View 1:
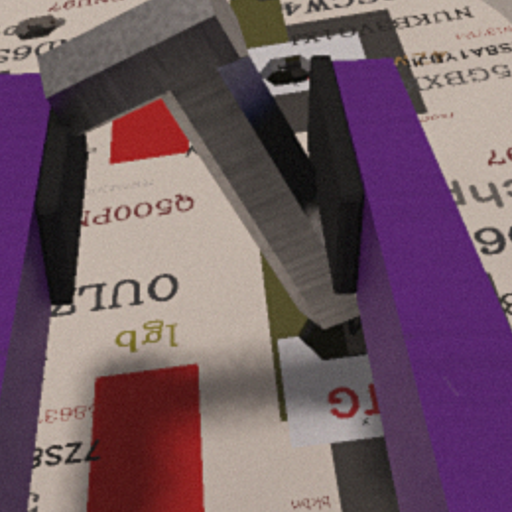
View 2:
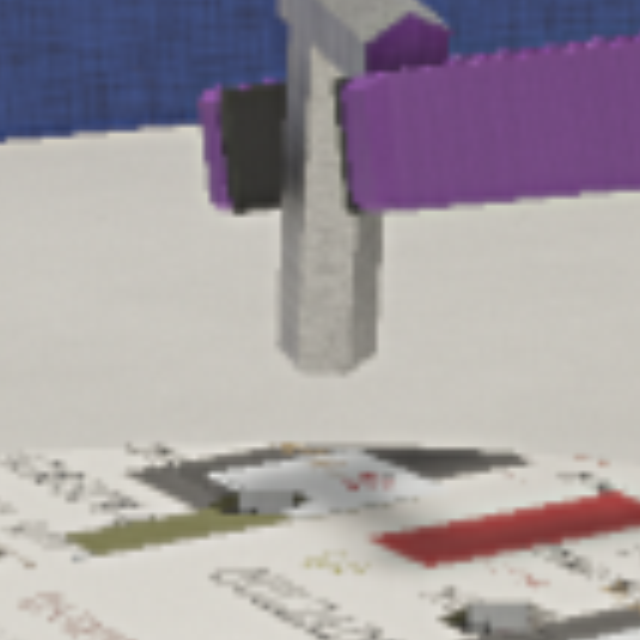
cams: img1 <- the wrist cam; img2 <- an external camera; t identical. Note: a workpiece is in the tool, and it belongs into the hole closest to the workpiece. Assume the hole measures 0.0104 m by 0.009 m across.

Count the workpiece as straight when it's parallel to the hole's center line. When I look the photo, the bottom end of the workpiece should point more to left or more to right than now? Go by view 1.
left
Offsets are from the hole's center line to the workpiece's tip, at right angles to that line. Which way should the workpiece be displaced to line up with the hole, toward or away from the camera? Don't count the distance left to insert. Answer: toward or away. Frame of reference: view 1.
away
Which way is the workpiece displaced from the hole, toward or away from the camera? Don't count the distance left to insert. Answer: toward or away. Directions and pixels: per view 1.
toward
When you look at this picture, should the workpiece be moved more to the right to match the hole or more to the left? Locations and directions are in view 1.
left
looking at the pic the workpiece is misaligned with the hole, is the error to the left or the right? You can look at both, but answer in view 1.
to the right
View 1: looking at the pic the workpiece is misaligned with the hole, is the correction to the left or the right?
to the left
